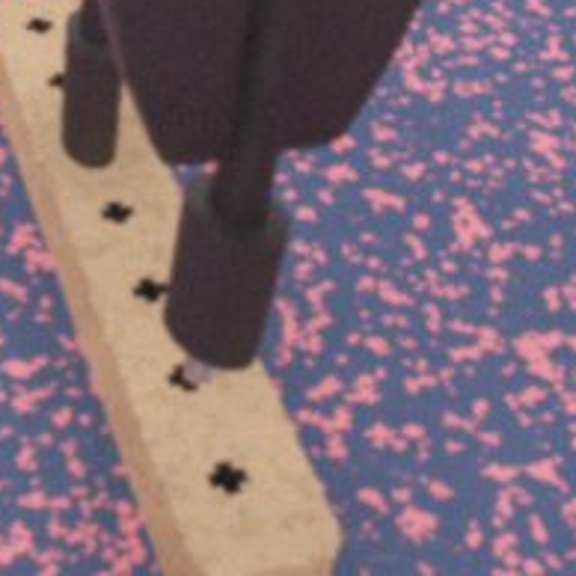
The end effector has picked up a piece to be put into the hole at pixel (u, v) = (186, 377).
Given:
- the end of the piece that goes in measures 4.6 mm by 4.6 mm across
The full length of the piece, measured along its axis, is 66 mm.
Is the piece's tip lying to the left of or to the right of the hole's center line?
Right
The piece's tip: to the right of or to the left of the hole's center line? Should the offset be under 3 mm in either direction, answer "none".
none
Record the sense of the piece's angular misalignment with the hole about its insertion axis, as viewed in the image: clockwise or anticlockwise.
anticlockwise
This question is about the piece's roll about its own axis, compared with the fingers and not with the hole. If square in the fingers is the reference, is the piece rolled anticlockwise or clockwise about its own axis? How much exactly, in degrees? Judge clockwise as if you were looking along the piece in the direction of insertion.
Hard to tell from this view: somewhere between 17° anticlockwise and 45° anticlockwise. A closer look or another angle would help.
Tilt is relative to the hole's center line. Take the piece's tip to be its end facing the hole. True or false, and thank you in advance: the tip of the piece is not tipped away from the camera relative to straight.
False
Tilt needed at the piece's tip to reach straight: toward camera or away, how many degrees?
Toward, 2°
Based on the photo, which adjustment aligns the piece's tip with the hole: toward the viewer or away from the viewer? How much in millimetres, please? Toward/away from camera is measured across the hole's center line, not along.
Away, 7.8 mm
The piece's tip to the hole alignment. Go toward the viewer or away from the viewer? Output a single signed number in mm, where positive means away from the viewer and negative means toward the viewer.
7.8
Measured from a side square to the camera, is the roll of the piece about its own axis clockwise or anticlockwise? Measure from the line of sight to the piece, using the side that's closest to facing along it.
Clockwise
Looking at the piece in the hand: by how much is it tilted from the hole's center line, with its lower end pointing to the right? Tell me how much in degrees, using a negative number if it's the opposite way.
-1
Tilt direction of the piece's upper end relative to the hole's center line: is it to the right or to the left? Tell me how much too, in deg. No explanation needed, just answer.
Right, 1°
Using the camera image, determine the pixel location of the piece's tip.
(200, 372)
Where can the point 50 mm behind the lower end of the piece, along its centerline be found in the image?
(272, 47)
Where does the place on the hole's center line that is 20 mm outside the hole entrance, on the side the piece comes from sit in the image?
(203, 274)
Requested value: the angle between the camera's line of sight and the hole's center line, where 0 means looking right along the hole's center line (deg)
42°
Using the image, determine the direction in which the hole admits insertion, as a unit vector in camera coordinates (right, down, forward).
[-0.02, 0.66, 0.75]
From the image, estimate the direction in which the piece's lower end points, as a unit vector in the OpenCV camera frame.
[-0.03, 0.64, 0.77]
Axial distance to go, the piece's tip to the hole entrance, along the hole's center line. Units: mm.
10.2 mm
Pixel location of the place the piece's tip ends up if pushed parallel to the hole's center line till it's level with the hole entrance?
(190, 422)
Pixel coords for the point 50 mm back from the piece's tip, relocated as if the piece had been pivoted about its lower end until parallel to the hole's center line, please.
(261, 37)
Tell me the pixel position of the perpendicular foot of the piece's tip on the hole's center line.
(194, 327)
